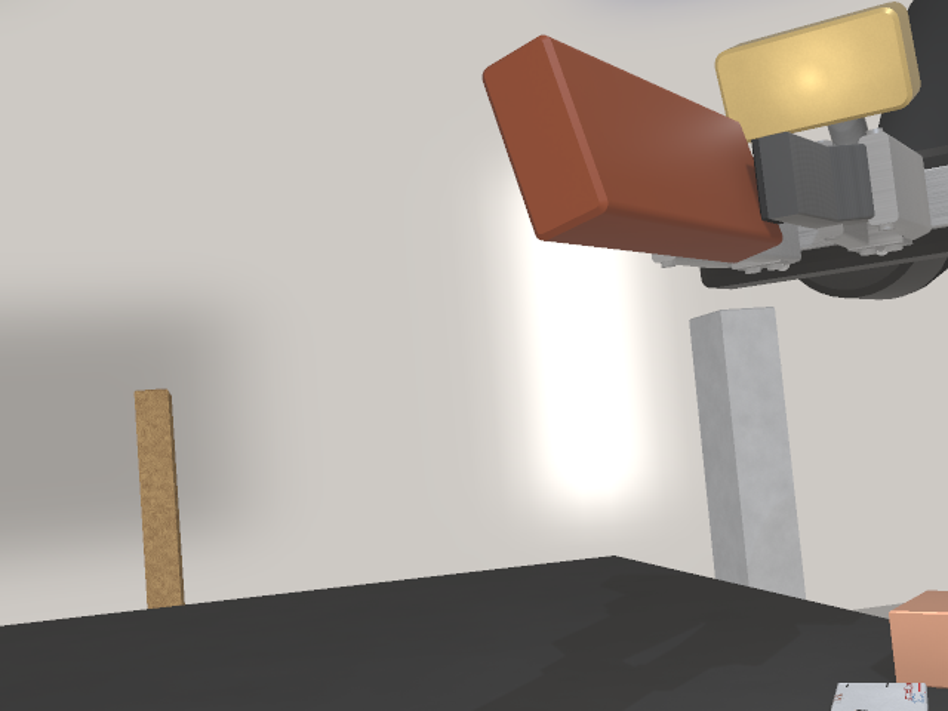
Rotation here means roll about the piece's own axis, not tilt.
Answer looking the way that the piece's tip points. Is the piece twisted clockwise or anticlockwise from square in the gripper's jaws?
clockwise
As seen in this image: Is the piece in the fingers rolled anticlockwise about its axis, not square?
yes
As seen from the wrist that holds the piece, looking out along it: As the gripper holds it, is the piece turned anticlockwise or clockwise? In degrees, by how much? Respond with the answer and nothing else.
clockwise, 14°
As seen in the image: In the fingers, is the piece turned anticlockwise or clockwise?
anticlockwise
